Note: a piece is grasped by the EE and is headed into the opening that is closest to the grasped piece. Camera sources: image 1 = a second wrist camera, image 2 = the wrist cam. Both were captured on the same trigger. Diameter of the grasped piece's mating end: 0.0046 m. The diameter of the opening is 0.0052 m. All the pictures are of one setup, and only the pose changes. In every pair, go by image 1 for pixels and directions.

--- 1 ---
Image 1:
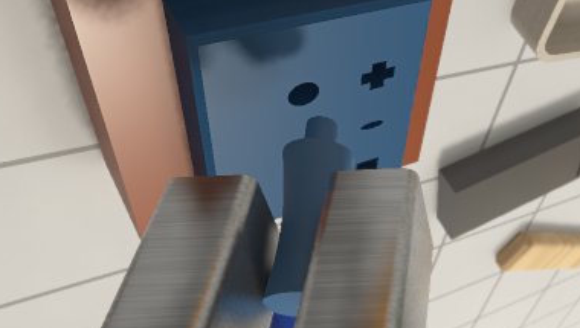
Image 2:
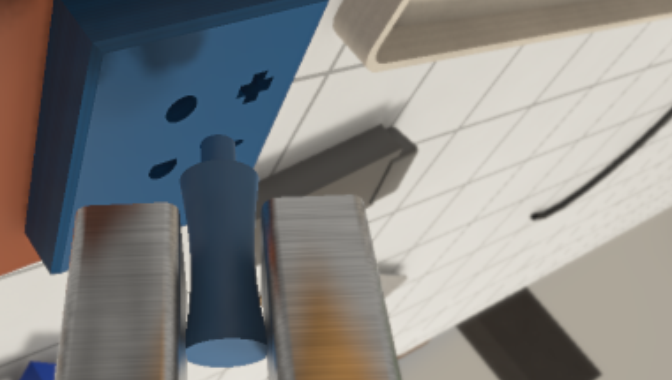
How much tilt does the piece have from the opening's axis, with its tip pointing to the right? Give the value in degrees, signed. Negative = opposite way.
31
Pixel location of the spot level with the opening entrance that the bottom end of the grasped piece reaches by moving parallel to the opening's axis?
[295, 80]

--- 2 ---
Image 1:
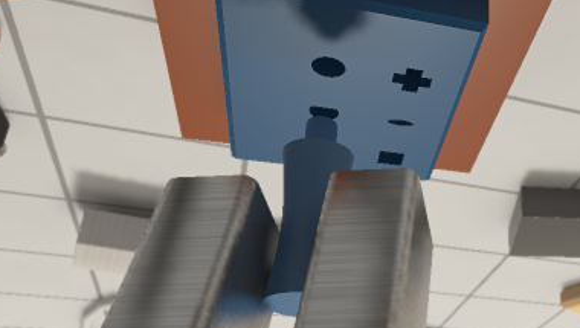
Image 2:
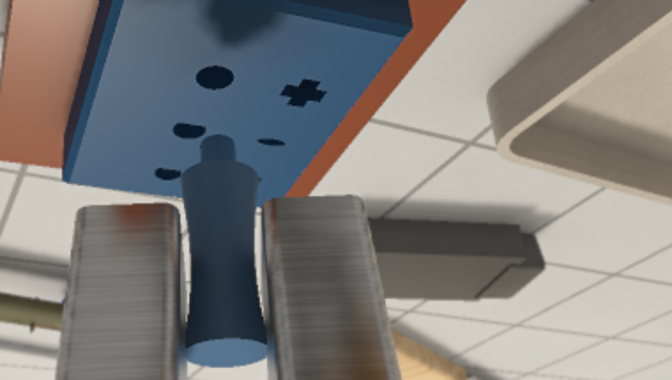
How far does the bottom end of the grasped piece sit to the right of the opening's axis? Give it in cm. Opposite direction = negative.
0.0
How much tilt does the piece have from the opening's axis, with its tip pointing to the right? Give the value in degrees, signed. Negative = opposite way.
0
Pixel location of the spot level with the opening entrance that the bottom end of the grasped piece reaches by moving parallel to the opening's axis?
[328, 67]

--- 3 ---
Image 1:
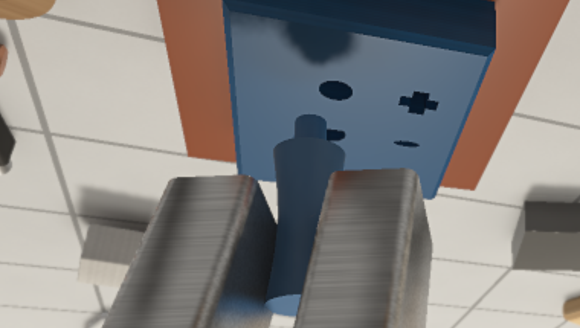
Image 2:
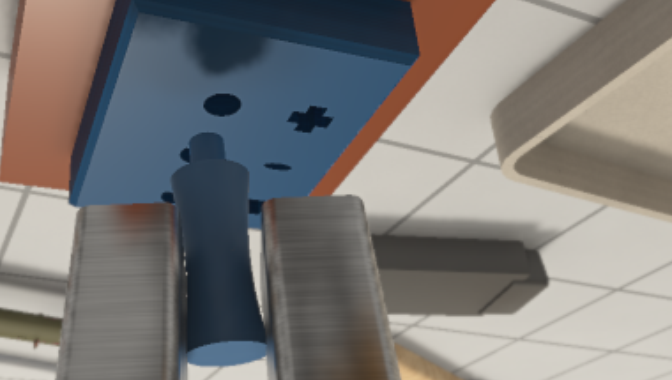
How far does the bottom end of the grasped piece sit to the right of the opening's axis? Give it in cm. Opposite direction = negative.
-0.3
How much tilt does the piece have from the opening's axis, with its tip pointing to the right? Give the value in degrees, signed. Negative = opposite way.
-4
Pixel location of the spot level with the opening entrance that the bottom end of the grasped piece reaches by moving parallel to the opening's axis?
[316, 80]

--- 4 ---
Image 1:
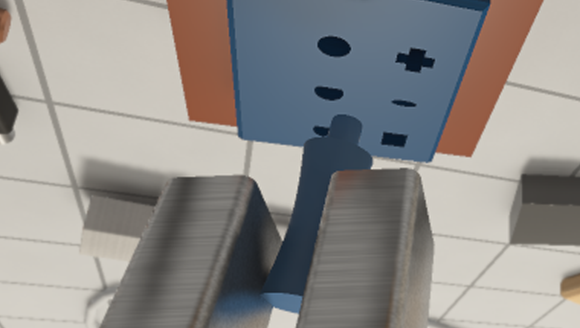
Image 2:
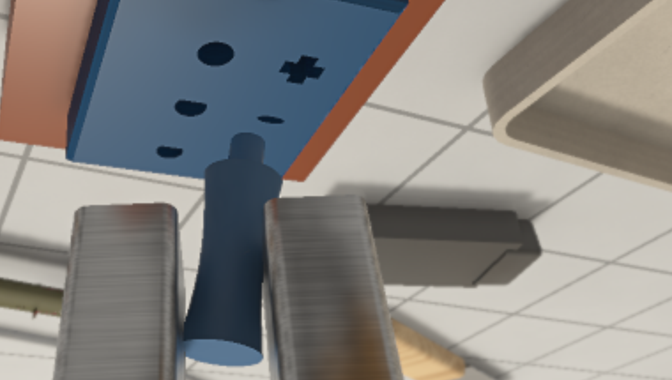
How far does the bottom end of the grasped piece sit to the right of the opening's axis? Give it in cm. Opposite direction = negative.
0.3
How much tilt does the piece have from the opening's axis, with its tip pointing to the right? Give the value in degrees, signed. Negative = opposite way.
9
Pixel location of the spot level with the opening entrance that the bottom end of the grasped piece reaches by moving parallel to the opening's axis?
[355, 40]
